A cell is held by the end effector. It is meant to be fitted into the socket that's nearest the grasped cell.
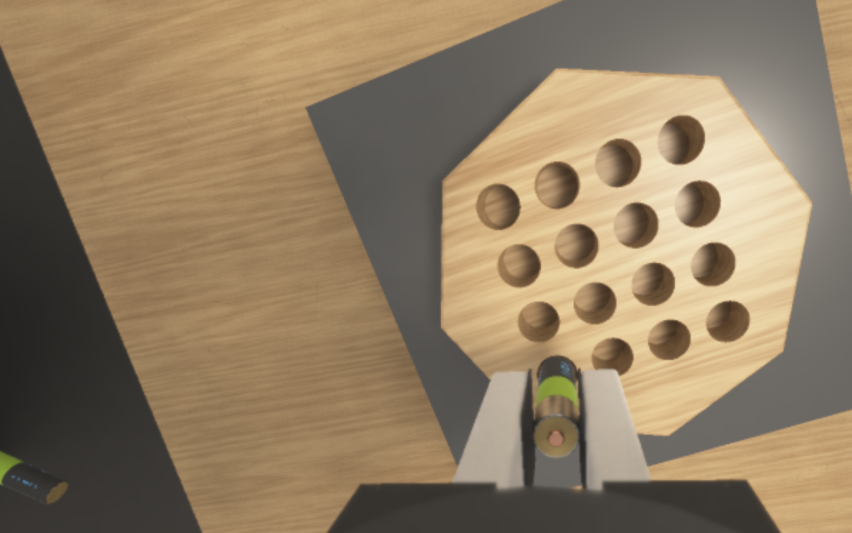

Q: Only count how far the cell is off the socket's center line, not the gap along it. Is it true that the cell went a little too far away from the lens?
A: No
